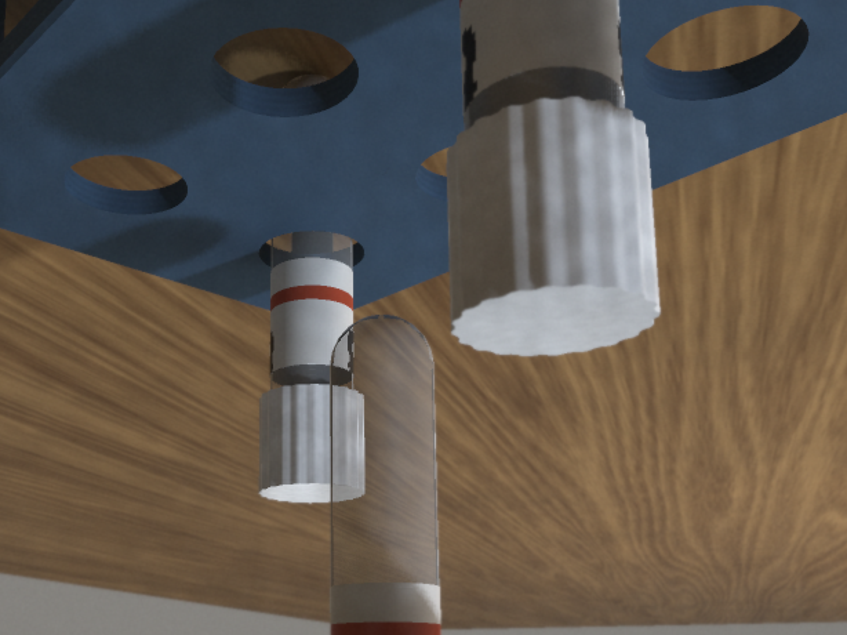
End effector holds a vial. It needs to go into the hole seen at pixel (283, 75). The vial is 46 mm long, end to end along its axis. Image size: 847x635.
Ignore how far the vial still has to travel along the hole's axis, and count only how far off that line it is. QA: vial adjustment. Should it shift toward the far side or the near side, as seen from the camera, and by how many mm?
Near side, 12.1 mm
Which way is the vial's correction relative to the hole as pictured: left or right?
Left
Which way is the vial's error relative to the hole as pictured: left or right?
Right
